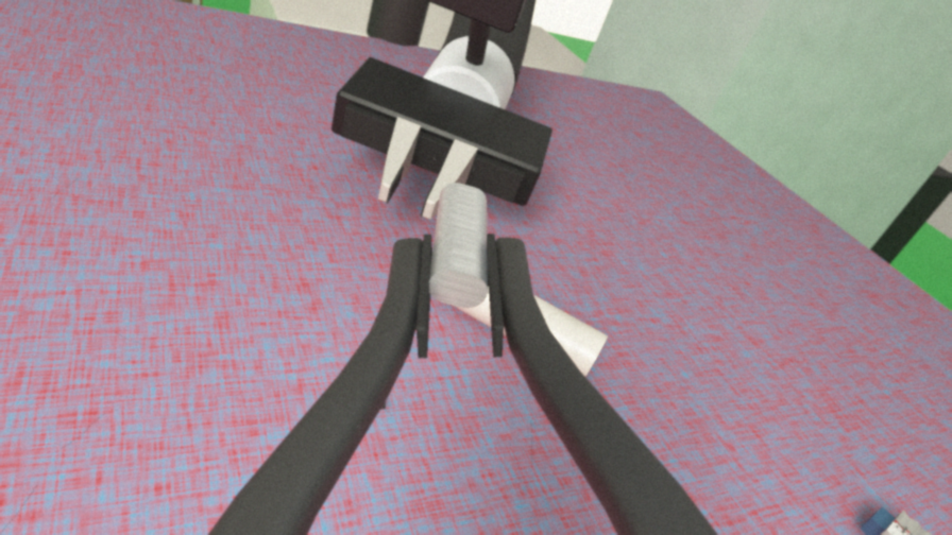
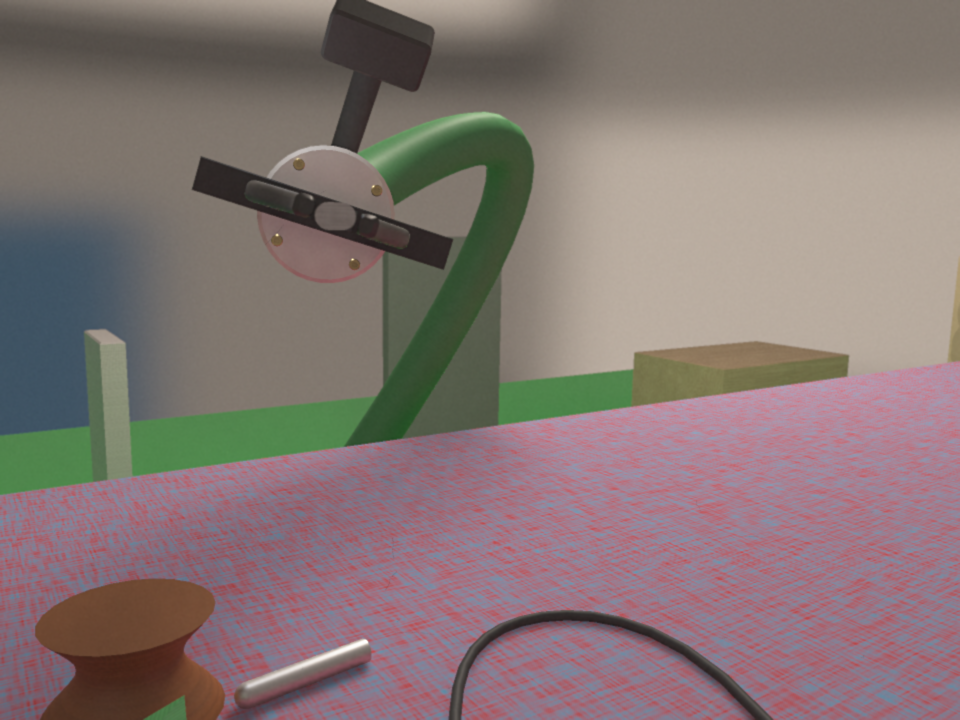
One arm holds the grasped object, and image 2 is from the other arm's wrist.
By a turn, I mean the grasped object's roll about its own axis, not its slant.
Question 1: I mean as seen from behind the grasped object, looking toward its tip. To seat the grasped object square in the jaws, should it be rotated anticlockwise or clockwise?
Anticlockwise

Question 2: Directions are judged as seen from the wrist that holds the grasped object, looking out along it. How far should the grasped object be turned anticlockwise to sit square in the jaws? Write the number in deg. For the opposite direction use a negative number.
+17
